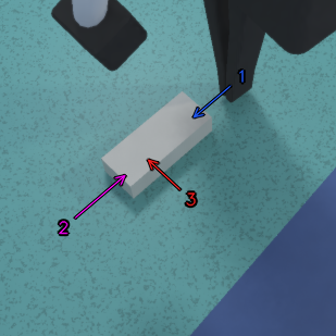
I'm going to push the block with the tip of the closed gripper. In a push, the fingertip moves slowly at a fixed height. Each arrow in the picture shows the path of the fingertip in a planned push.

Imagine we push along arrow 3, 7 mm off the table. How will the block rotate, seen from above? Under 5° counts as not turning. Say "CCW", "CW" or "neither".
CW
